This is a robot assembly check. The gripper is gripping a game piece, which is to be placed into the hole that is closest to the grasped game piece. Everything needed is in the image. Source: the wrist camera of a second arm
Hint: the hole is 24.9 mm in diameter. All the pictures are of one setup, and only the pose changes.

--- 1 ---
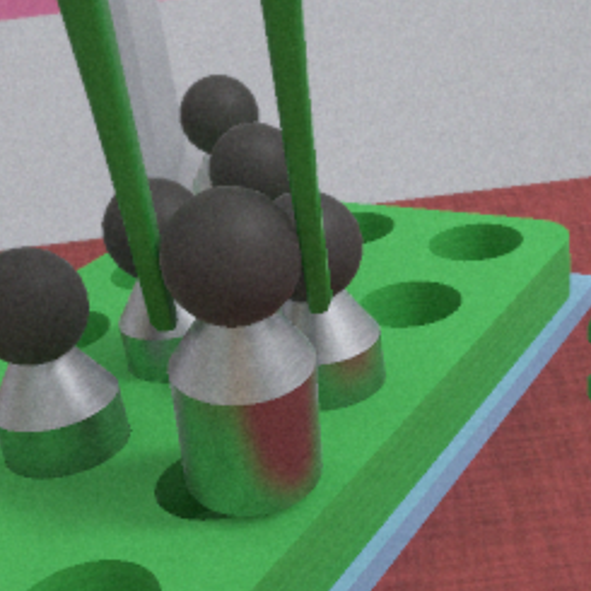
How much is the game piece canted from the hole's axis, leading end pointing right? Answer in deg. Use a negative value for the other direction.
-4
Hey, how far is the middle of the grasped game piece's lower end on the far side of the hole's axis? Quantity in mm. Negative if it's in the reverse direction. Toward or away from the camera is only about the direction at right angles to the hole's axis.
-4.3
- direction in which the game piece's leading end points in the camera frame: [0.01, 0.81, 0.58]

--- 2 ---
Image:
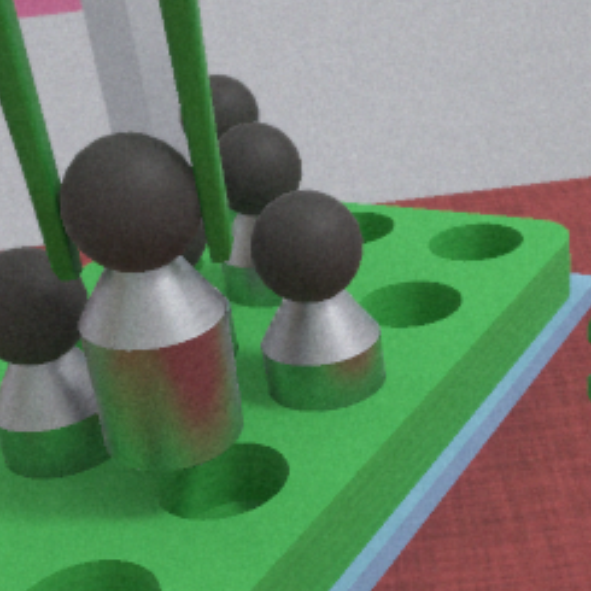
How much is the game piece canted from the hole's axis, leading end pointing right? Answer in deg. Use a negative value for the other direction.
-2
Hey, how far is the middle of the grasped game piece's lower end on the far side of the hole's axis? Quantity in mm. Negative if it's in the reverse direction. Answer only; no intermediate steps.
1.9
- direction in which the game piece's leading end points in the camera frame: [0.05, 0.85, 0.52]

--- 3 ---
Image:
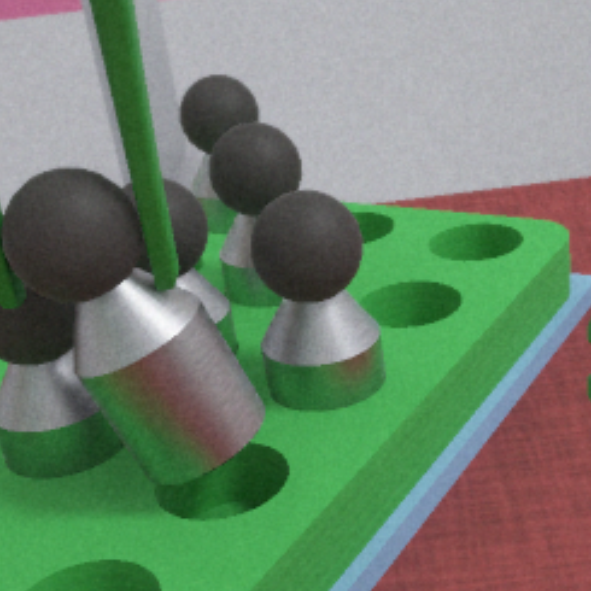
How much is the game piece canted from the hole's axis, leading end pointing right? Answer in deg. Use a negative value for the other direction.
18
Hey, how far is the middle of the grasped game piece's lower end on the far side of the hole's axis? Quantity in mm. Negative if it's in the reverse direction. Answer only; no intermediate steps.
1.7
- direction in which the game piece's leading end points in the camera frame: [0.42, 0.79, 0.45]

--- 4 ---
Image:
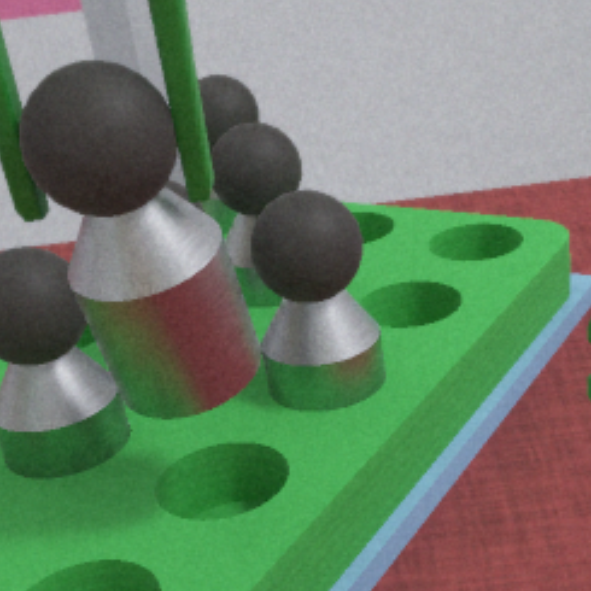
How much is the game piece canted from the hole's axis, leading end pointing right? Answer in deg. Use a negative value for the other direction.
7
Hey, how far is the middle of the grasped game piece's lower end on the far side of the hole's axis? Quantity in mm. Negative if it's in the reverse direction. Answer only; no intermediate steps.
-4.3
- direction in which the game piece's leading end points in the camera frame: [0.18, 0.75, 0.63]

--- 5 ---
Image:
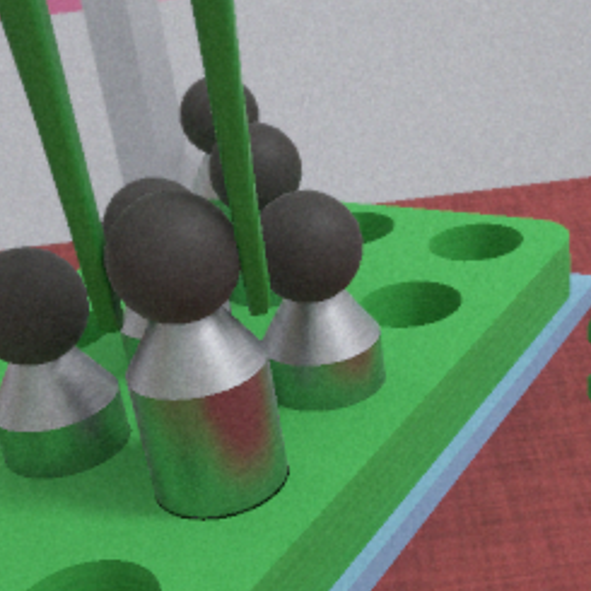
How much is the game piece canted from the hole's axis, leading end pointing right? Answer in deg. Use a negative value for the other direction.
0
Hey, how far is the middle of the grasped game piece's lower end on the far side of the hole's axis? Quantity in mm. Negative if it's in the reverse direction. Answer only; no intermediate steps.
0.0
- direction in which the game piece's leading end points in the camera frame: [0.10, 0.87, 0.48]

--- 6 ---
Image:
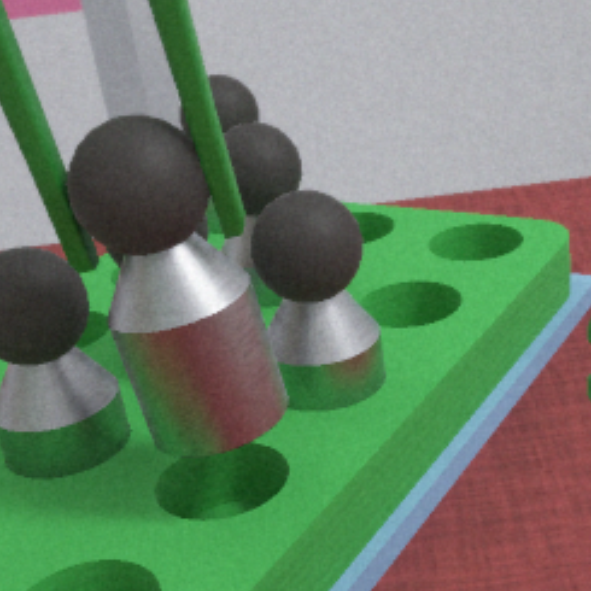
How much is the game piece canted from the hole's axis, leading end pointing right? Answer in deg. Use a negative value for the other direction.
6
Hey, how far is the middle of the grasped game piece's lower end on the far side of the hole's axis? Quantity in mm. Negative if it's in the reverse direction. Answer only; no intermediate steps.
-2.0
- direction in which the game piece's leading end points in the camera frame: [0.22, 0.86, 0.46]

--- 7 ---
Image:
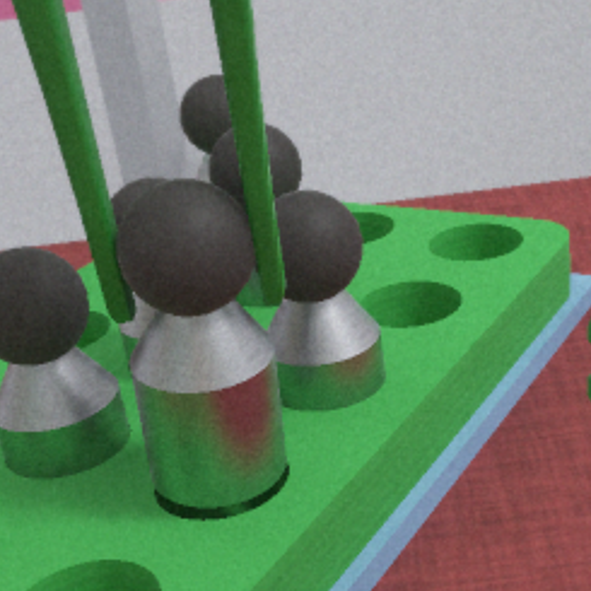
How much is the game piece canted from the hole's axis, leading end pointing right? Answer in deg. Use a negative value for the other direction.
-3
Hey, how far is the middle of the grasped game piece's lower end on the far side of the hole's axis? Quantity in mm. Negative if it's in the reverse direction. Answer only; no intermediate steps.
0.0
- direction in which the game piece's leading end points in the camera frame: [0.03, 0.84, 0.54]

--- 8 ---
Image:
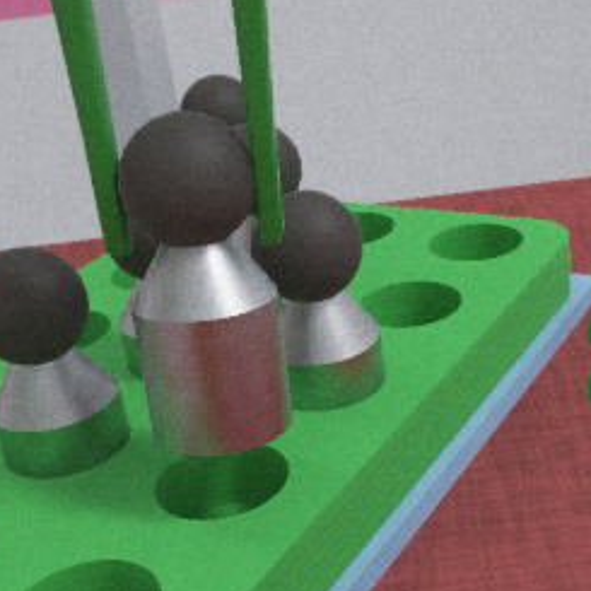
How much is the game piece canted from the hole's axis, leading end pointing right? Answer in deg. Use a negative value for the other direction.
-3
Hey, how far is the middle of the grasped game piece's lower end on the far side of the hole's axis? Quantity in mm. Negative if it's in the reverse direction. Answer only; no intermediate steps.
-2.3
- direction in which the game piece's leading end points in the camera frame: [0.07, 0.92, 0.38]
